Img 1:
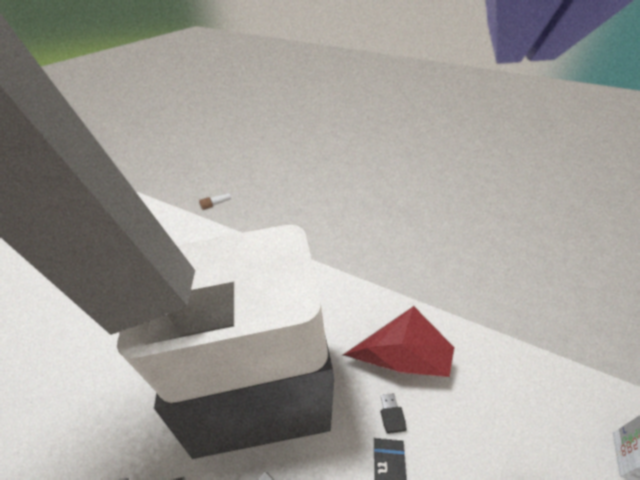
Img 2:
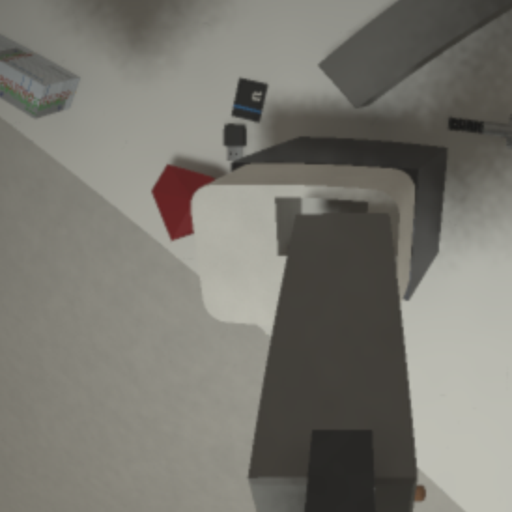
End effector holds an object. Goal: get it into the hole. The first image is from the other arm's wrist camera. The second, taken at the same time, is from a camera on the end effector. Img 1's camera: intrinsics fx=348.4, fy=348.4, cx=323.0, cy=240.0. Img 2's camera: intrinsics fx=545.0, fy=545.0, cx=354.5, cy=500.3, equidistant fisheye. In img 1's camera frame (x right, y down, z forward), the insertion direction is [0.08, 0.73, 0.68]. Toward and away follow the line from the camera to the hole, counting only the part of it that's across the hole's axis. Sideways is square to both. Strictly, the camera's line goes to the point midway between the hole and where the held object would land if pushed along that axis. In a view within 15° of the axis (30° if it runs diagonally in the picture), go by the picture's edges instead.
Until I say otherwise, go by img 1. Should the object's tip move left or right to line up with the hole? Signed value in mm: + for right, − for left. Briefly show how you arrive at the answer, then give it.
Tip at (156, 302), hole at (192, 310)
Gap along the axis ≈ 12.5 mm
Pushed straight in, it lands at (166, 316)
Its miss has a component of 25.7 px left
Scale that way ≈ 2.05 px/mm
Offset = 25.7 / 2.05 = 12.5 mm
Final answer: 12.5

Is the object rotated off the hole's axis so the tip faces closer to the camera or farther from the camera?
closer

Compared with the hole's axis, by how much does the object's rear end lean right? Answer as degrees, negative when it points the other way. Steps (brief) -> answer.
Tip at (156, 302)
50 mm back along its center line: (87, 226)
If it were straight, that would be at (107, 229)
The difference has a component of 18.0 px left
At about 2.71 px/mm, that's 18.0 / 2.71 = 6.6 mm
Its rear end leans asin(6.6 / 50) = 8° that way, so its tip points right
Final answer: -8

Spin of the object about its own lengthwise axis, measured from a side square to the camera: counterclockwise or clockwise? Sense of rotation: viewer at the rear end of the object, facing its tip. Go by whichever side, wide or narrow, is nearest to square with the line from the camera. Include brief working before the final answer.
Across its tip, its midline runs from (123, 315) to (191, 289)
Square to the camera, that would run from (122, 329) to (188, 277)
So it's rolled about 36° clockwise
Final answer: clockwise
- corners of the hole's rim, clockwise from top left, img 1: (155, 296), (234, 281), (234, 326), (144, 345)
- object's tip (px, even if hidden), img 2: (343, 238)
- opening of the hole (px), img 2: (320, 229)
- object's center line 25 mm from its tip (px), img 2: (342, 265)
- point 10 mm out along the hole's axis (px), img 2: (314, 235)
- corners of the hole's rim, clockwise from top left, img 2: (274, 196), (367, 201), (366, 262), (277, 255)
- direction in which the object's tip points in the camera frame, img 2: [0.00, -0.82, 0.58]
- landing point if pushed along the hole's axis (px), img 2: (349, 230)

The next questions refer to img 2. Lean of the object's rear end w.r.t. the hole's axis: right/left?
right

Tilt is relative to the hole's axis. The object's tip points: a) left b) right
a
